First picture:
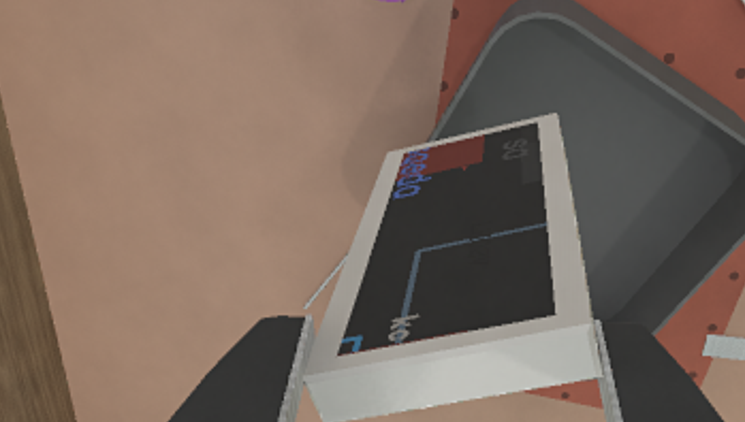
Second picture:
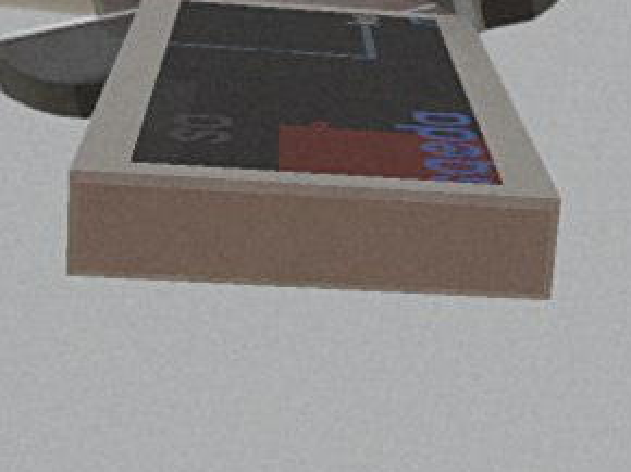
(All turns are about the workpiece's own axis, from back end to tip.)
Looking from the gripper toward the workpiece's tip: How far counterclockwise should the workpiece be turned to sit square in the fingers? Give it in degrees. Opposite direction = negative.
-16.2
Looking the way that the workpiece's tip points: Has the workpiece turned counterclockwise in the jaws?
Yes
